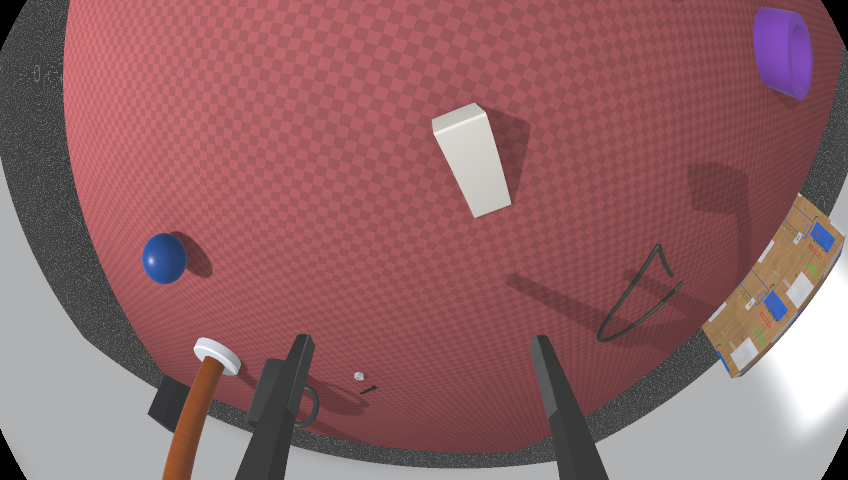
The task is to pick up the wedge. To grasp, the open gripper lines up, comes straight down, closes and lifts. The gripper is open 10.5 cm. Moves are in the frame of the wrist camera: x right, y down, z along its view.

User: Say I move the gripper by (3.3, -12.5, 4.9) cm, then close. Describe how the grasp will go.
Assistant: It's held firmly, and lifts cleanly.
